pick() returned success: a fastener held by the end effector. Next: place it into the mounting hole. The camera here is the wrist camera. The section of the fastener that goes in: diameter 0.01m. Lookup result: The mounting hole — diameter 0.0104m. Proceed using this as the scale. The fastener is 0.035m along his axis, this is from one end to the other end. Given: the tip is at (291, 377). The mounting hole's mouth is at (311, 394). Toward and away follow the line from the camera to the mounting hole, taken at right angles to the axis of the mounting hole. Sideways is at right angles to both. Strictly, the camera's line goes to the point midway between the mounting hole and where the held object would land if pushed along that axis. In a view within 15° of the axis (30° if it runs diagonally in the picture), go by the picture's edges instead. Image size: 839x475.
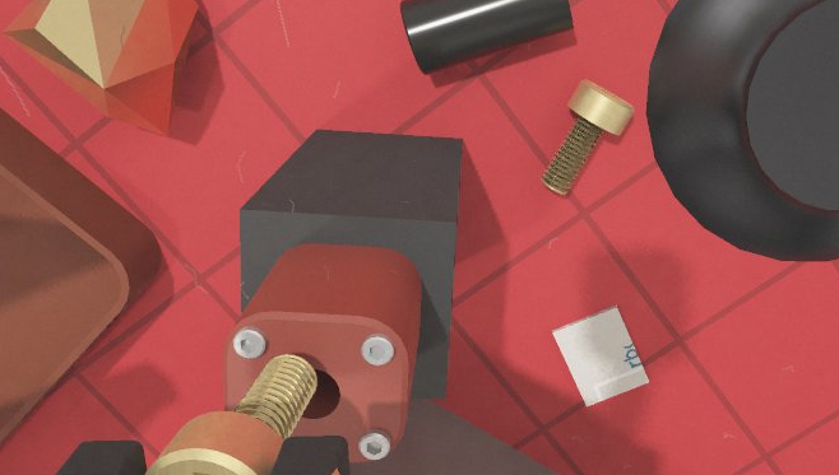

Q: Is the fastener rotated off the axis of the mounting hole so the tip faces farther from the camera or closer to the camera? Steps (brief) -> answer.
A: If it were straight, the fastener would be seen about 33° from end-on
It's seen about 36° from end-on
Its rear end leans 36 - 33 = 3° farther from the camera, so its tip points closer to the camera
=> Closer
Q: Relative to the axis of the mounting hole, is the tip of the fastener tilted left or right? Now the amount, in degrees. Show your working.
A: Tip at (291, 377)
20 mm back along its center line: (246, 447)
If it were straight, that would be at (260, 447)
The difference has a component of 12.5 px left
At about 6.71 px/mm, that's 12.5 / 6.71 = 1.9 mm
Its rear end leans asin(1.9 / 20) = 5° that way, so its tip points right
=> Right, 5 deg
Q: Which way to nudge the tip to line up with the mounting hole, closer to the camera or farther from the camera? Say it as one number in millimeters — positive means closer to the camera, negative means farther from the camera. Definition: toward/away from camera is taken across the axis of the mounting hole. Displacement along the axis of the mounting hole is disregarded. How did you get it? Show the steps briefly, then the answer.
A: Tip at (291, 377), mounting hole at (311, 394)
Gap along the axis ≈ 3.9 mm
Pushed straight in, it lands at (296, 366)
Its miss has a component of 20.5 px closer to the camera
Scale that way ≈ 4.88 px/mm
Offset = 20.5 / 4.88 = 4.2 mm
=> -4.2
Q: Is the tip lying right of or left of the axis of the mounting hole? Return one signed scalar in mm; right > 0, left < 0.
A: -4.5
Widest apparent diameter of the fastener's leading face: 55 px
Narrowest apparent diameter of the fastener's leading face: 47 px
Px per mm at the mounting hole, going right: 5.5
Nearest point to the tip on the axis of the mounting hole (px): (307, 405)
